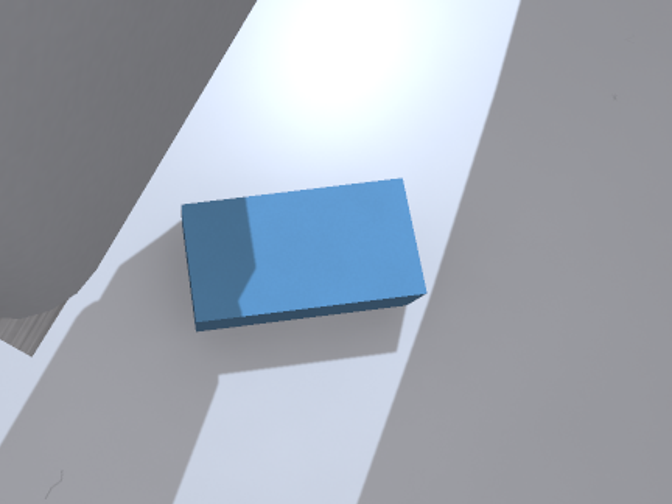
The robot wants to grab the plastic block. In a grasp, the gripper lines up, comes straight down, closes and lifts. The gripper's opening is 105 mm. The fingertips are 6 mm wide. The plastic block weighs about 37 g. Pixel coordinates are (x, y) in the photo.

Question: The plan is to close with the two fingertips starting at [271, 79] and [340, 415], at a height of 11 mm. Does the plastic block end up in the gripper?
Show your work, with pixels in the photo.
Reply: Way in: clear.
The fingers overlap it by 7 mm from their tips.
Width at the pads: 34 mm
Once gripped, the pads press on it head-on.
Weight: about 37 g
Center of mass: [297, 256], 3 mm horizontally from the middle of where it's gripped
The pads can hold that.
Answer: Yes.
